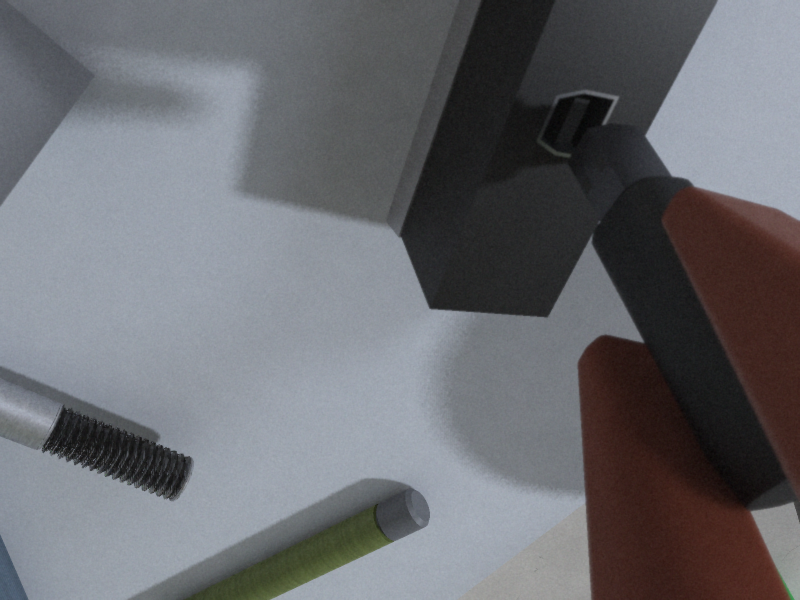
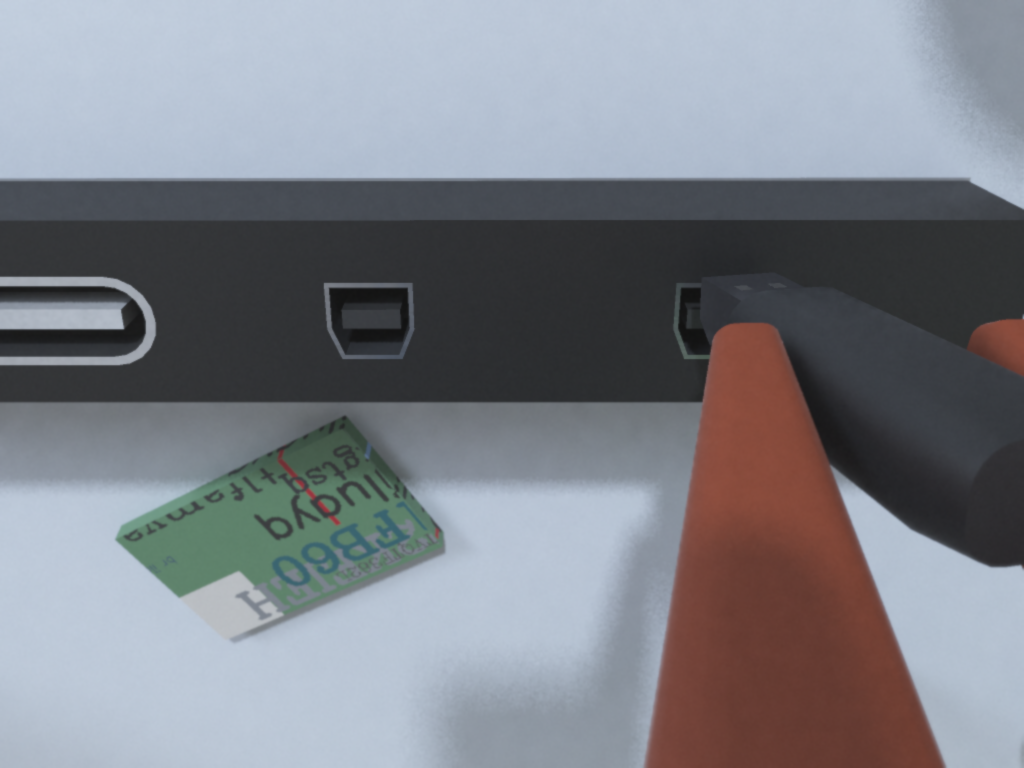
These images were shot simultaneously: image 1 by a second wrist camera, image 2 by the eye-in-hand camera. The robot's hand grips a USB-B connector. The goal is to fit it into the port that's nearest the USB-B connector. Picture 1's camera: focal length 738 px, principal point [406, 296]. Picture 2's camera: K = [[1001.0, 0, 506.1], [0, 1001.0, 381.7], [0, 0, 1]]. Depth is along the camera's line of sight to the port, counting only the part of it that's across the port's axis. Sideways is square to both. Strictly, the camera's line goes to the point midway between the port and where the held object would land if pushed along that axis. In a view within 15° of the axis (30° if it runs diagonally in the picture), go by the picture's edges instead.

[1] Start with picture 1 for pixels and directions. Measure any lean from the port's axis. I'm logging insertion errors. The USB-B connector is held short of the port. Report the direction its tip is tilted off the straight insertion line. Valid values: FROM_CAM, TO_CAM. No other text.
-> TO_CAM

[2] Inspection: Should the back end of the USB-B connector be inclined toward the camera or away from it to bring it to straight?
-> The back end should be inclined 10° toward the camera.

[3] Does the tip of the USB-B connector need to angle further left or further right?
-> Further left

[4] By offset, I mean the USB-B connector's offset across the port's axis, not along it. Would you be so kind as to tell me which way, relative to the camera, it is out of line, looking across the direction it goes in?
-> Away from the camera

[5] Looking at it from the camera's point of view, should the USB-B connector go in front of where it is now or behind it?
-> front

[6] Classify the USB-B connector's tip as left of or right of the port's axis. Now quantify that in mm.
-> 0.5 mm right
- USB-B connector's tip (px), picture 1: [599, 146]
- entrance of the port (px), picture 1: [575, 124]
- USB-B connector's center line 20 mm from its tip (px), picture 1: [669, 262]
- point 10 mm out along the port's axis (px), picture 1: [608, 163]
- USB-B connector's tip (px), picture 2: [735, 308]
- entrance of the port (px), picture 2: [717, 321]
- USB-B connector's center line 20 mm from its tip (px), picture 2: [828, 365]
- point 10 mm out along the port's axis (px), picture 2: [736, 356]
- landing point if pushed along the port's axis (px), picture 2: [729, 298]
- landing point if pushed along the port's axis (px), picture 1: [588, 134]
